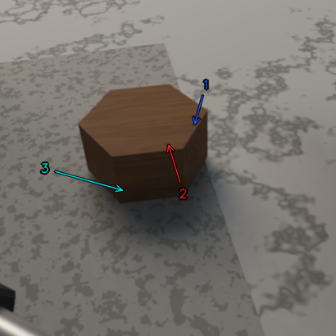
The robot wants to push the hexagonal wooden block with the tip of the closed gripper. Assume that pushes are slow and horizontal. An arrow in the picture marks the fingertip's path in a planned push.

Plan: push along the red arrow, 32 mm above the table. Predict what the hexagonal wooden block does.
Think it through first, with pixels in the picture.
The push goes from (180, 182) to (168, 145).
In the picture, it goes mostly up.
The center of mass is at (145, 140). Projected to the push's height, it's at (144, 128).
The push's line passes right of the center of mass.
Pushing up, right of the center of mass, turns it counterclockwise.
Answer: It slides, and turns counterclockwise by about 10° (seen from above).
